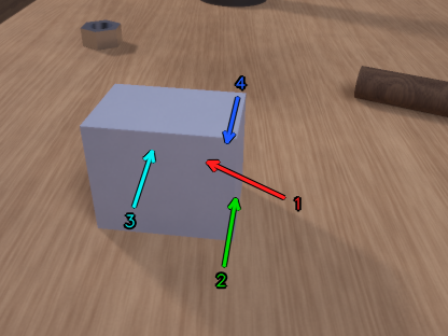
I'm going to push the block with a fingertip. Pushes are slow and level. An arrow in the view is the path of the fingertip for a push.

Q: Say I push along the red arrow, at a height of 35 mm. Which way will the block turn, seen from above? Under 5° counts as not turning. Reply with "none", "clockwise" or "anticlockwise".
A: none
